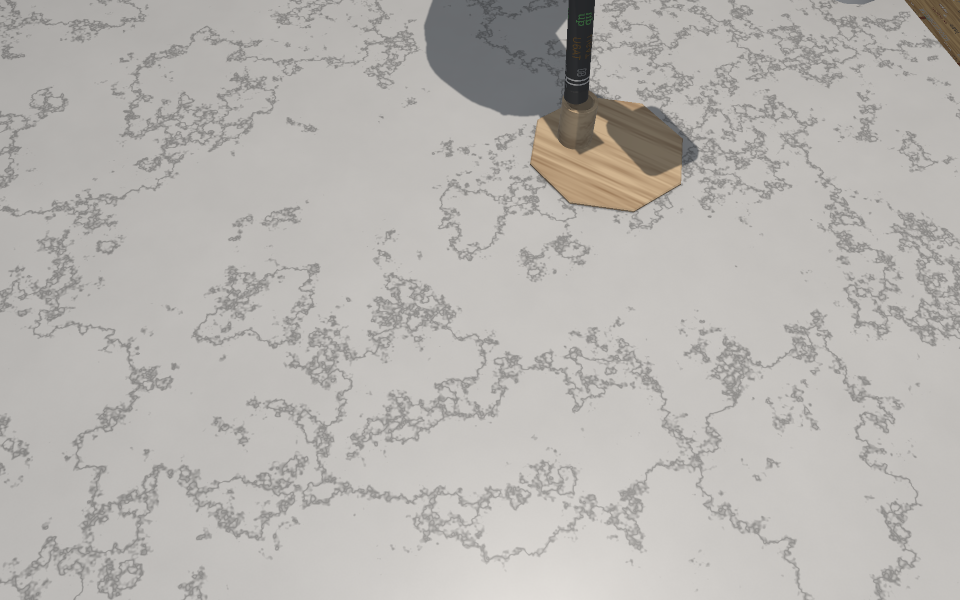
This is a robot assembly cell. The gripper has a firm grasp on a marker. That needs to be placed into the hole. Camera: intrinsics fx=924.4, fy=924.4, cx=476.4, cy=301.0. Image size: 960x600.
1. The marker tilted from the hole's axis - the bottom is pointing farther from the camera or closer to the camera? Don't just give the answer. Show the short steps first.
If it were straight, the marker would be seen about 48° from end-on
It's seen about 55° from end-on
Its upper end leans 55 - 48 = 7° farther from the camera, so its bottom points closer to the camera
Answer: closer
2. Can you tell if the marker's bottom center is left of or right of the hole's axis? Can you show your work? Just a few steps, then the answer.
Bottom at (576, 98), hole at (580, 100)
Gap along the axis ≈ 4.5 mm
Pushed straight in, it lands at (575, 103)
Its miss has a component of 4.7 px left
Scale that way ≈ 1.55 px/mm
Offset = 4.7 / 1.55 = 3.0 mm
Answer: left
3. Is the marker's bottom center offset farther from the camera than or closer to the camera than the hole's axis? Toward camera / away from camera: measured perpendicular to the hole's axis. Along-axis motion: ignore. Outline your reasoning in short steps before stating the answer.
Bottom at (576, 98), hole at (580, 100)
Gap along the axis ≈ 4.5 mm
Pushed straight in, it lands at (575, 103)
Its miss has a component of 3.7 px closer to the camera
Scale that way ≈ 1.07 px/mm
Offset = 3.7 / 1.07 = 3.5 mm
Answer: closer
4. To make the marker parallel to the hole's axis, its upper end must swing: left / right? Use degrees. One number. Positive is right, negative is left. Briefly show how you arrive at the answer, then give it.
Bottom at (576, 98)
50 mm back along its center line: (580, 28)
If it were straight, that would be at (585, 35)
The difference has a component of 6.6 px left
At about 1.67 px/mm, that's 6.6 / 1.67 = 4.0 mm
Its upper end leans asin(4.0 / 50) = 5° that way, so its bottom points right
Answer: 5
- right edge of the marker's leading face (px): (586, 98)
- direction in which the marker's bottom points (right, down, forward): [0.03, 0.67, 0.74]
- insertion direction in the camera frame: [-0.03, 0.57, 0.82]
